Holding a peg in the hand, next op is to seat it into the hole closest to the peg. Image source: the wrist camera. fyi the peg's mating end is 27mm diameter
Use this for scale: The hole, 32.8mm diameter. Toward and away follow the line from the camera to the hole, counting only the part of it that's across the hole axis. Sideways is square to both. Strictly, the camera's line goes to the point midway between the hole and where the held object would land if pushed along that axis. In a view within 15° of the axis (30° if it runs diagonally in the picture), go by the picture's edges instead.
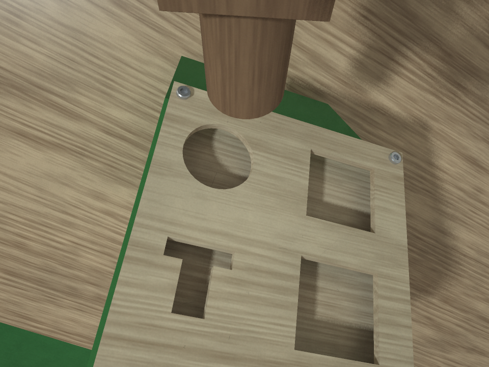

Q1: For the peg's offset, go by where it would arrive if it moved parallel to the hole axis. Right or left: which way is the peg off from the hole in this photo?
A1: It's off to the left.

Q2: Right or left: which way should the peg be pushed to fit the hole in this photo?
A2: It should be pushed to the right.

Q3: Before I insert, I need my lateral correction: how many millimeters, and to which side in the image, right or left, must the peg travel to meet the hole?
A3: 2.4 mm, right

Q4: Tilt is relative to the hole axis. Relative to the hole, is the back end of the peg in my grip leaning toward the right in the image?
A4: No

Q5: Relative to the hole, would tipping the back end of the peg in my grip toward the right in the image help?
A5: Yes

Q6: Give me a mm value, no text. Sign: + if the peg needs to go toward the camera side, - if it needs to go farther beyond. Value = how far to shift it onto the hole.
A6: 1.8

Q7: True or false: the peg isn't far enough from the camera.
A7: False
